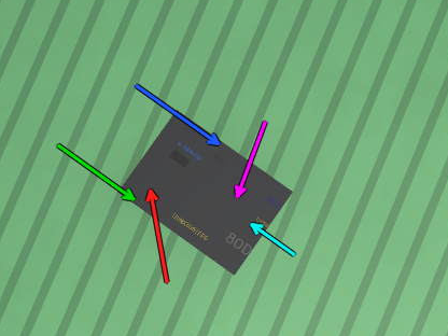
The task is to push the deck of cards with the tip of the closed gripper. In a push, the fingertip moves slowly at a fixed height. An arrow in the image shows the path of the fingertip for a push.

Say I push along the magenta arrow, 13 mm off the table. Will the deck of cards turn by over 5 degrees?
Yes
